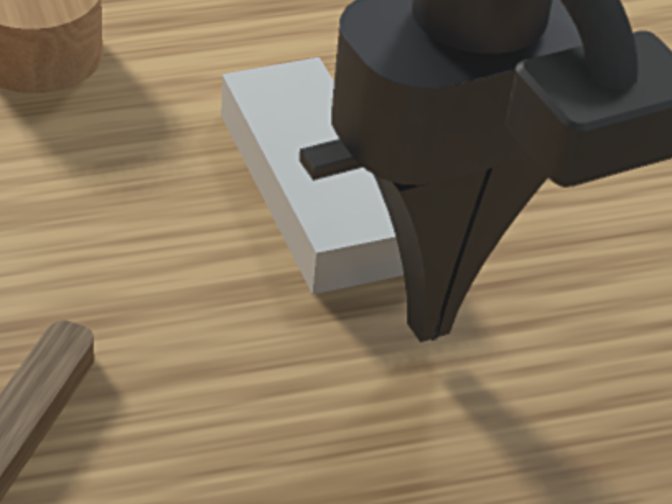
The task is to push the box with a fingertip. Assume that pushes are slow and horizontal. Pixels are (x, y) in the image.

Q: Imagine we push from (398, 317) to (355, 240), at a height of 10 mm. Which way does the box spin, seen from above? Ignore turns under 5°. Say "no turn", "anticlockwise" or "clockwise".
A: no turn

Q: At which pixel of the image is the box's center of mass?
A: (316, 169)
